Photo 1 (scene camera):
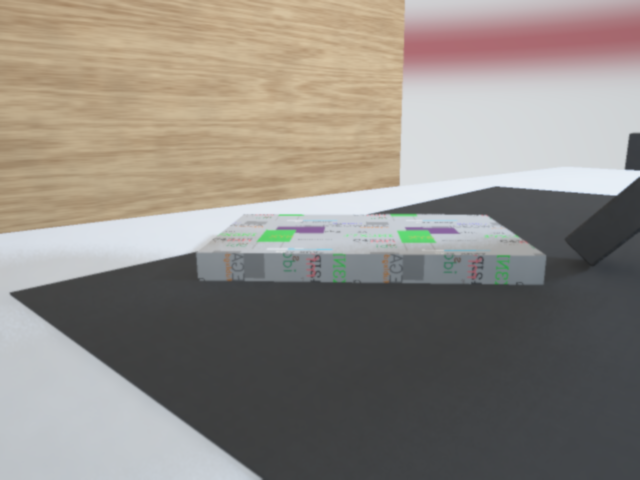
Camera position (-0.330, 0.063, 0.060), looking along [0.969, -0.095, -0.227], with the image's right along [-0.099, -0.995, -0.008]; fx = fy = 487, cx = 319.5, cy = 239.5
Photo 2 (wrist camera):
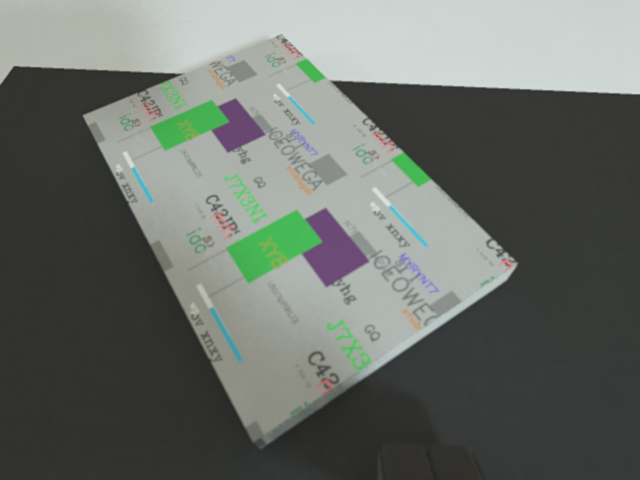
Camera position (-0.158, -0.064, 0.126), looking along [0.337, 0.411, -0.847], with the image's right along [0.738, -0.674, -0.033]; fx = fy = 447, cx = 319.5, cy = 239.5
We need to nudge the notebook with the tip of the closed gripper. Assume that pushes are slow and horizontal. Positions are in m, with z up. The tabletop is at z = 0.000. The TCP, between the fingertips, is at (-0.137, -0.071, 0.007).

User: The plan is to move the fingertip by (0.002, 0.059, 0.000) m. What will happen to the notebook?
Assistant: It slides, and turns clockwise by about 15° (seen from above).

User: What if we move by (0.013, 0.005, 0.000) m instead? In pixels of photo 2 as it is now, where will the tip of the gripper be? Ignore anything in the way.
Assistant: (442, 419)

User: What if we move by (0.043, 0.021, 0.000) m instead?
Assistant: (465, 300)
